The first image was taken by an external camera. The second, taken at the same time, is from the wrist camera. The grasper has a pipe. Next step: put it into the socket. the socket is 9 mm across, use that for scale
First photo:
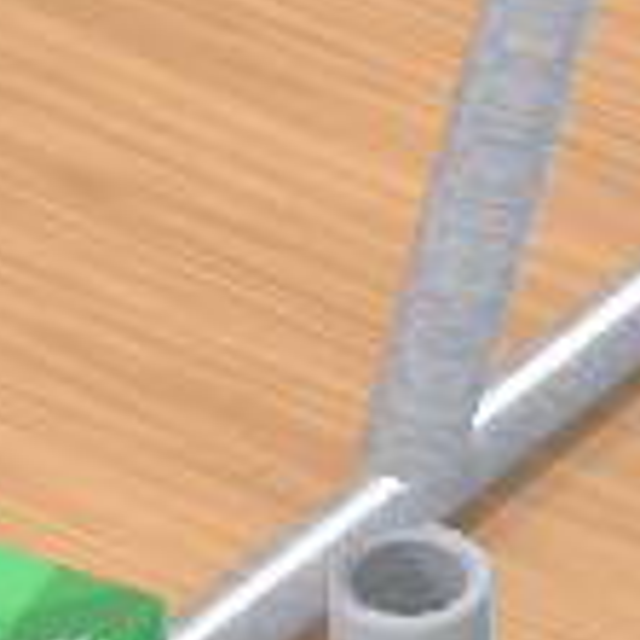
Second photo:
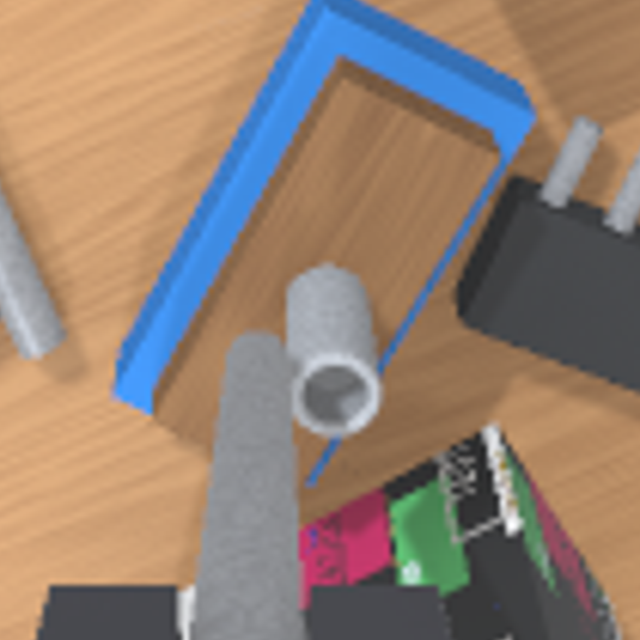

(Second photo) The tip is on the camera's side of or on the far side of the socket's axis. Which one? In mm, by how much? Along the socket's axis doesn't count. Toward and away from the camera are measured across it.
Camera's side, 7 mm
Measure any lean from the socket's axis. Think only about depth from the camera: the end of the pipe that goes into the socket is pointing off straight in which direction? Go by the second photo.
Away from the camera
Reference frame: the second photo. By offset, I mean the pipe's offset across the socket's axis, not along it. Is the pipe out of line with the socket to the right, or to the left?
left
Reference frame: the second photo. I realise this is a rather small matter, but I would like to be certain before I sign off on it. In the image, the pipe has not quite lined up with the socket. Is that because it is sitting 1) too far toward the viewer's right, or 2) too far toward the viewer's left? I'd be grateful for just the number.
2
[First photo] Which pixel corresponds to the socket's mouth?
(409, 572)
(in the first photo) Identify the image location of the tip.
(409, 456)
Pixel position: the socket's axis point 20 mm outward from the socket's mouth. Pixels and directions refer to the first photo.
(408, 367)
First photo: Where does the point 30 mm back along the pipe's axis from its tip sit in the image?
(500, 123)
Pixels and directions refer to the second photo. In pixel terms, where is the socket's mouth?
(335, 397)
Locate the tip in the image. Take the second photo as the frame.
(257, 362)
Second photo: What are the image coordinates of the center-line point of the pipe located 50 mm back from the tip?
(254, 443)
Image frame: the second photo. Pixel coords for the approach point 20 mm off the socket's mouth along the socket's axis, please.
(342, 470)
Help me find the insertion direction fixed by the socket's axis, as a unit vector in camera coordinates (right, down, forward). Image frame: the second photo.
[0.00, -0.41, 0.91]
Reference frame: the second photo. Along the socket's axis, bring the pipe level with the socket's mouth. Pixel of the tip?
(257, 357)
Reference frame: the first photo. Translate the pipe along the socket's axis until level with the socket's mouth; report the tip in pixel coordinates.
(409, 469)
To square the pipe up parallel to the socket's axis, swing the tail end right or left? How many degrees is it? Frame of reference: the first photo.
Left, 14°
